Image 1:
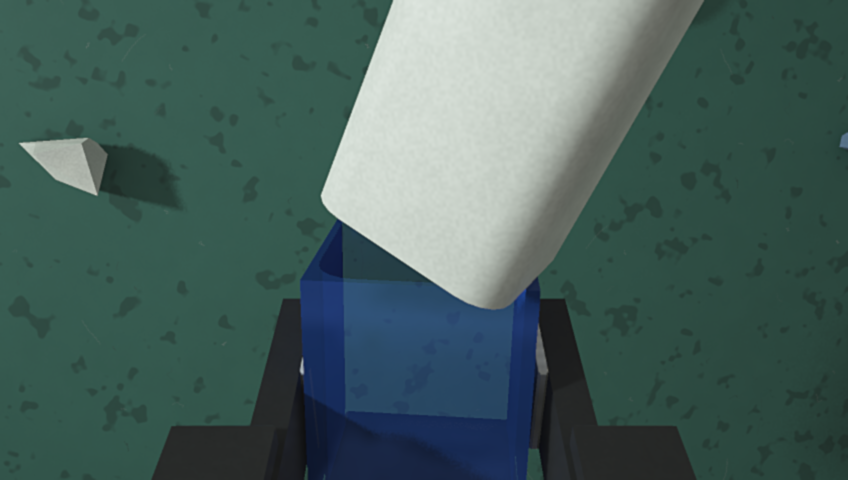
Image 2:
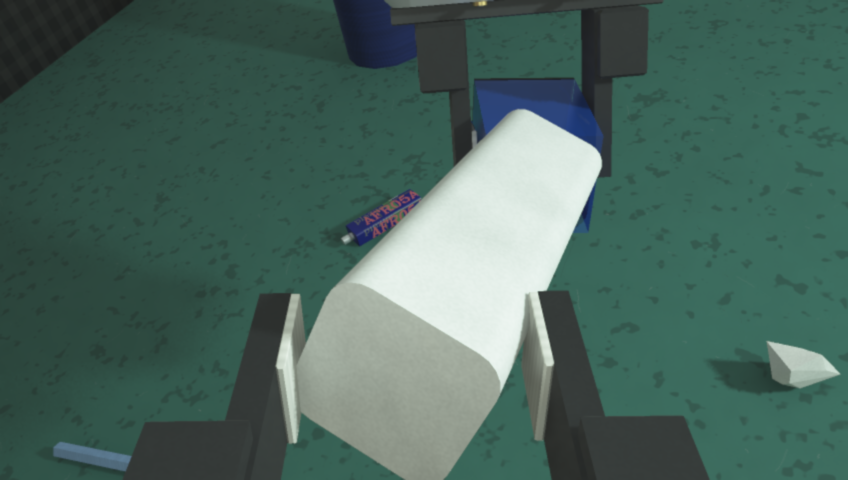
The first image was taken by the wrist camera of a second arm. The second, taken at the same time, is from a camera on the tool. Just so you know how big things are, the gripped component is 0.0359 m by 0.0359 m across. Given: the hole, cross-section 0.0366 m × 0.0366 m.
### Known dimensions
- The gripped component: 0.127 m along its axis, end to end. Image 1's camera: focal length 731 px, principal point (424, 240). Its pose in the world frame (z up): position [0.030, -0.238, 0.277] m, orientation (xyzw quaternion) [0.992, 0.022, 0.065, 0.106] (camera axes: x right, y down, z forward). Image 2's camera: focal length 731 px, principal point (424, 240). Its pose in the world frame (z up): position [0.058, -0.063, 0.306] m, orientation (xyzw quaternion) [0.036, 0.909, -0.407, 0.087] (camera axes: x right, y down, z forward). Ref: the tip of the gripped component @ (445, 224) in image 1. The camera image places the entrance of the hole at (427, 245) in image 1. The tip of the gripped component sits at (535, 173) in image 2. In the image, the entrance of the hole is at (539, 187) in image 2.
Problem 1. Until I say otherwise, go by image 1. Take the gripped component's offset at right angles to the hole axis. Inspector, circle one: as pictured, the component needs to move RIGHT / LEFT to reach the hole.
Left
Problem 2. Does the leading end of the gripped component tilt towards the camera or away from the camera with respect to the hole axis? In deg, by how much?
Away, 11°
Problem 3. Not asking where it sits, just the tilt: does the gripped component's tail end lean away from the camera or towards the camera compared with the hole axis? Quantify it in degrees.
Towards, 11°
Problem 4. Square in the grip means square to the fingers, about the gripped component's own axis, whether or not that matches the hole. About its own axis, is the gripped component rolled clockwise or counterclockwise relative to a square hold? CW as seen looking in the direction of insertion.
Clockwise
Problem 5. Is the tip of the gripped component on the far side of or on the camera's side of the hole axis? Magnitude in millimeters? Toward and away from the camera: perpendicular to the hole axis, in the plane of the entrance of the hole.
Camera's side, 9.9 mm
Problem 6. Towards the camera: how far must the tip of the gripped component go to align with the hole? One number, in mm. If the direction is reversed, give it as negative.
-9.9
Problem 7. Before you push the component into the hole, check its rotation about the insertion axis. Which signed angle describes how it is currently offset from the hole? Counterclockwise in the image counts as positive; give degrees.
-23°
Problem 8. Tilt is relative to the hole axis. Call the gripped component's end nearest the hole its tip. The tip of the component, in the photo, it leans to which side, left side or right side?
left
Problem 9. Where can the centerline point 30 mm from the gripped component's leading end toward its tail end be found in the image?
(520, 66)
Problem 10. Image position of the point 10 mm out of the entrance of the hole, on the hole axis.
(428, 194)
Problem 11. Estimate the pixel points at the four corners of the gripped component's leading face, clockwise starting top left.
(304, 195), (409, 153), (564, 248), (493, 321)
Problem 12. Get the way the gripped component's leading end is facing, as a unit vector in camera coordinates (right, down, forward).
[-0.37, 0.80, 0.47]
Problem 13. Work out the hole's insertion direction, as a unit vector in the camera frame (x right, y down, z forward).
[-0.02, 0.95, 0.32]
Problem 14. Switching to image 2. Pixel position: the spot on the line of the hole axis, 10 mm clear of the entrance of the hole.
(544, 202)
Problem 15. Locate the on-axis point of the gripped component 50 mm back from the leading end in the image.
(496, 230)
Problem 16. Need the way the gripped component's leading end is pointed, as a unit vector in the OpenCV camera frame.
[0.35, -0.39, 0.85]
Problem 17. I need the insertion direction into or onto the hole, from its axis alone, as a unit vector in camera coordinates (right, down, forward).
[-0.03, -0.57, 0.82]
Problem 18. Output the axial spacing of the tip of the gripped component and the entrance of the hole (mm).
7.4 mm
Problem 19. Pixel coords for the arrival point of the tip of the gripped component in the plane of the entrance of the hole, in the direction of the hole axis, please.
(531, 162)
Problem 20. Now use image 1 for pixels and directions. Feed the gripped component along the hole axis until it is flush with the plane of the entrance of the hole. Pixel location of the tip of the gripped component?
(443, 264)
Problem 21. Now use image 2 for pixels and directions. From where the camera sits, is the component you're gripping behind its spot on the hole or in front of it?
In front
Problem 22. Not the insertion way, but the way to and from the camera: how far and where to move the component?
10.4 mm farther from the camera
